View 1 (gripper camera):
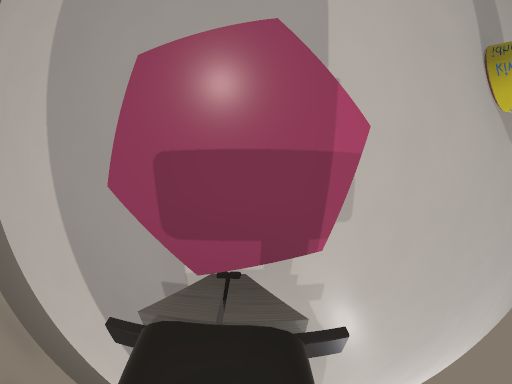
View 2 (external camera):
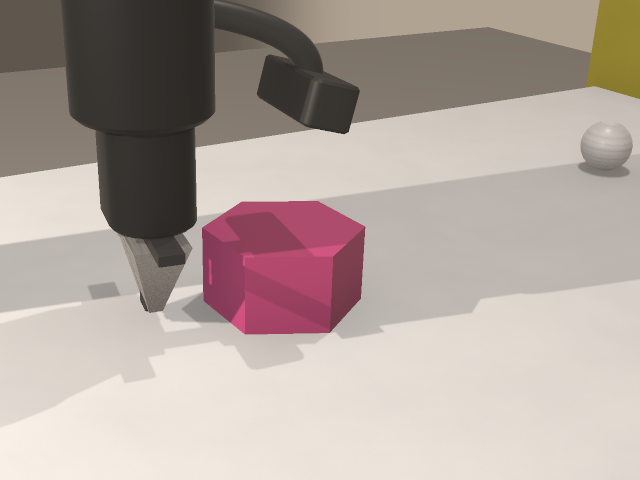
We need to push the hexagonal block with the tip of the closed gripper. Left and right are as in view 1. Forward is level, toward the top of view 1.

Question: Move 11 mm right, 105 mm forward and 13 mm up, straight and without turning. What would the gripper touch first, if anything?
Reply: The hexagonal block

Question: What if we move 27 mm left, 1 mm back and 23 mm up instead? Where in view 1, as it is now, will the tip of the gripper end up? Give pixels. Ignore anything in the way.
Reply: [172, 305]

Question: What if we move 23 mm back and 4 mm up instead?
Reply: [231, 310]

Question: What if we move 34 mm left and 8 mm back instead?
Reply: [175, 285]

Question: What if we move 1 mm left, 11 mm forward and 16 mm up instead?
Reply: [223, 280]

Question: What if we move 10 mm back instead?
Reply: [230, 291]
